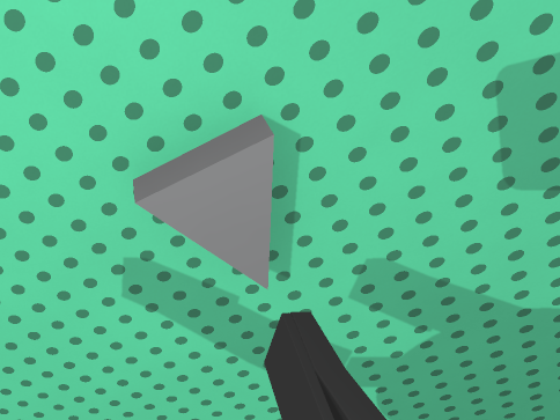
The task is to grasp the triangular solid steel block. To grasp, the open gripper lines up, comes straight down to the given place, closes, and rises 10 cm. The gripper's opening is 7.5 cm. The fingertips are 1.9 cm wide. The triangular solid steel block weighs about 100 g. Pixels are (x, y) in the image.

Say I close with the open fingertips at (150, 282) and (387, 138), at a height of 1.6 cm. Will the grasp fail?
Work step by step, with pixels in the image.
Way in: clear.
Between the pads: nothing. They close 0.4 cm short of it.
Answer: Yes.
